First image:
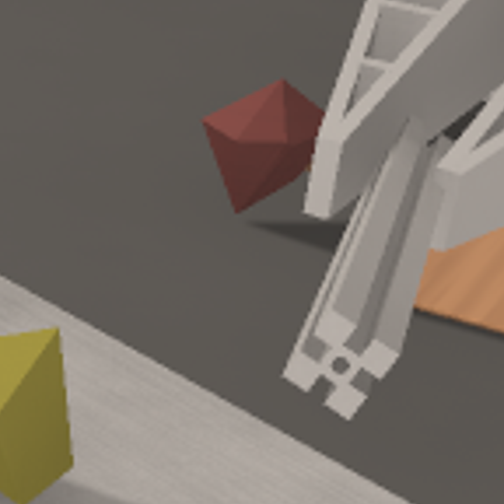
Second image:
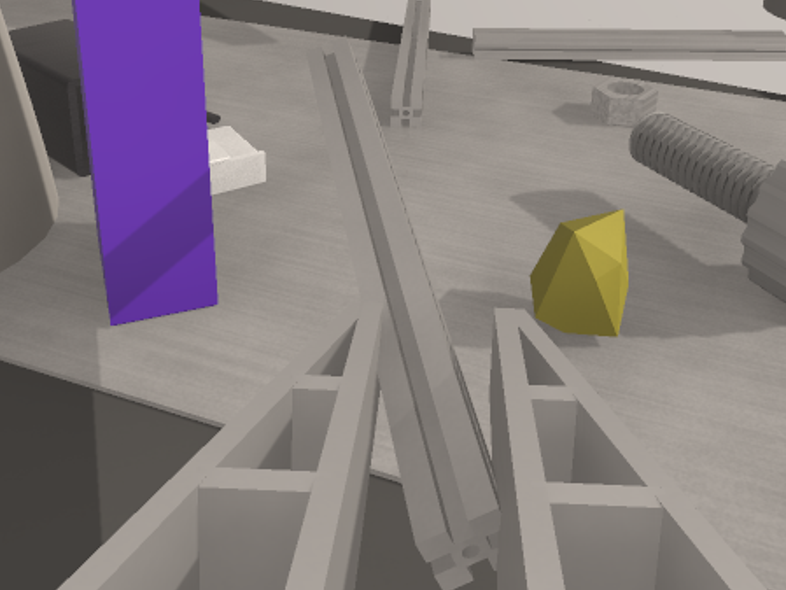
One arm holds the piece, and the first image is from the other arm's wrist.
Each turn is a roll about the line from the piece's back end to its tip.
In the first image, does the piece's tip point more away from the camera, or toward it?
toward

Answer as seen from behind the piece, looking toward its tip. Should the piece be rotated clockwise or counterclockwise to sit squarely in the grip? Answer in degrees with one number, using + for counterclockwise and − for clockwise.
-21

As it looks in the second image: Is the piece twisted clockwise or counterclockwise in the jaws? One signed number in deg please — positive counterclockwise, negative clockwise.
21
